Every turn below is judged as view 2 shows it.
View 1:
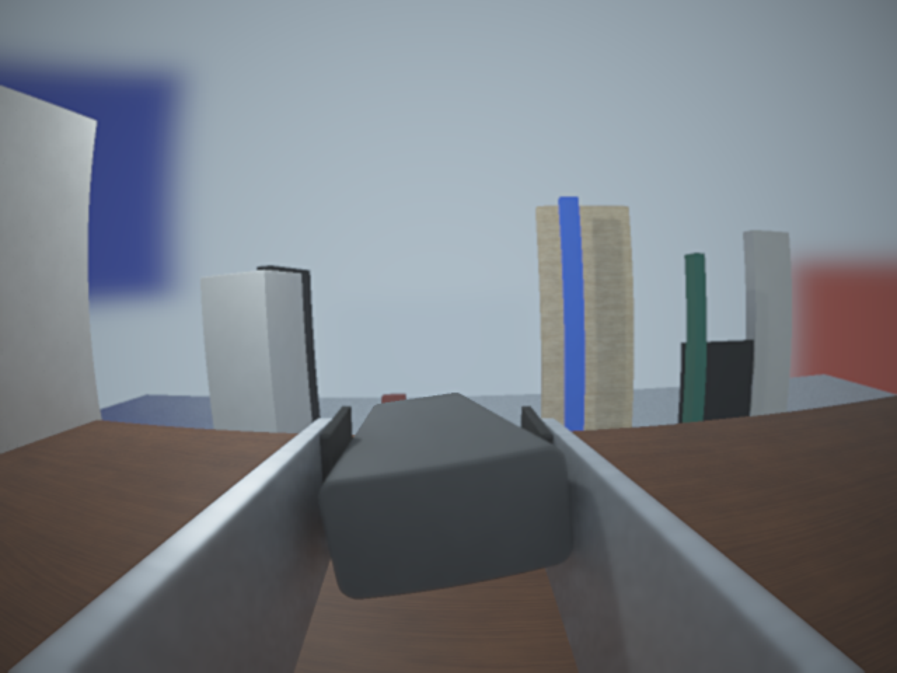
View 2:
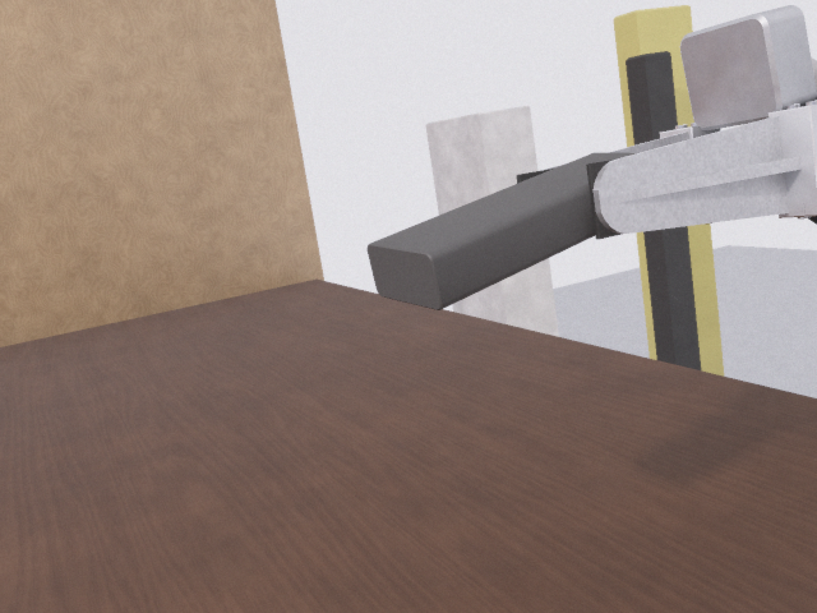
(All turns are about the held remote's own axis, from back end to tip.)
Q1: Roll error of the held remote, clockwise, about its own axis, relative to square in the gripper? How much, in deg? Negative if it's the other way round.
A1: 8
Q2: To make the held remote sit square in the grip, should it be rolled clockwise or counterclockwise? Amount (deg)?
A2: 8° counterclockwise
